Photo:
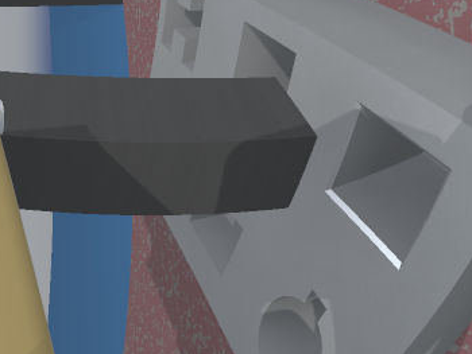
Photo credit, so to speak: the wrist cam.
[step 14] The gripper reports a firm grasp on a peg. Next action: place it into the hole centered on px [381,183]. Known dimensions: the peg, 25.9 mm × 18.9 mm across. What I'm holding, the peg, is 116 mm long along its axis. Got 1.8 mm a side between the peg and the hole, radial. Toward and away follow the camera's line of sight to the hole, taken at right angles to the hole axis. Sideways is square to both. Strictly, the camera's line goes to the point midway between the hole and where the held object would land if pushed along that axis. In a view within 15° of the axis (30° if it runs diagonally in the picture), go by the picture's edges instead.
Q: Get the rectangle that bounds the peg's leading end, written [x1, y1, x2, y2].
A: [260, 81, 317, 202]

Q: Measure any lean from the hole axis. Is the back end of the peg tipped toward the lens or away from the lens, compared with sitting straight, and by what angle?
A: Away from the lens, 10.0°

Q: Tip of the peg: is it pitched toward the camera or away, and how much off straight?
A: Toward, 10.0°

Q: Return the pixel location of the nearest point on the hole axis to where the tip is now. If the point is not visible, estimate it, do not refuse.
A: (338, 200)

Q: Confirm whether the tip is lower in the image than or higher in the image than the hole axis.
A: Higher

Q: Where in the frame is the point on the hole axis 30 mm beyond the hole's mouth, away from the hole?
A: (281, 219)

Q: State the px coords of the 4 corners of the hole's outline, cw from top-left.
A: (358, 106), (446, 171), (398, 263), (328, 190)

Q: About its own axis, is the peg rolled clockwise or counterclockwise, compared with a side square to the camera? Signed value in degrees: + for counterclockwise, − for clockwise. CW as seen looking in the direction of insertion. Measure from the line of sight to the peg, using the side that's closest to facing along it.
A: -35.4

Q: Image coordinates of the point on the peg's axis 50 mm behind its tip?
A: (77, 141)

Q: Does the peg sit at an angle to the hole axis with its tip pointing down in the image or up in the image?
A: Down

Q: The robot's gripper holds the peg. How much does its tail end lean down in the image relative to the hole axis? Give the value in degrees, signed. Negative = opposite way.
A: -8.3

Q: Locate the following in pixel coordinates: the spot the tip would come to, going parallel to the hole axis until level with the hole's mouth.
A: (328, 129)

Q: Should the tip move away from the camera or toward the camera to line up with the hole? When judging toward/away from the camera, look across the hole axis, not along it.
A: Toward

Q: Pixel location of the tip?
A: (285, 139)
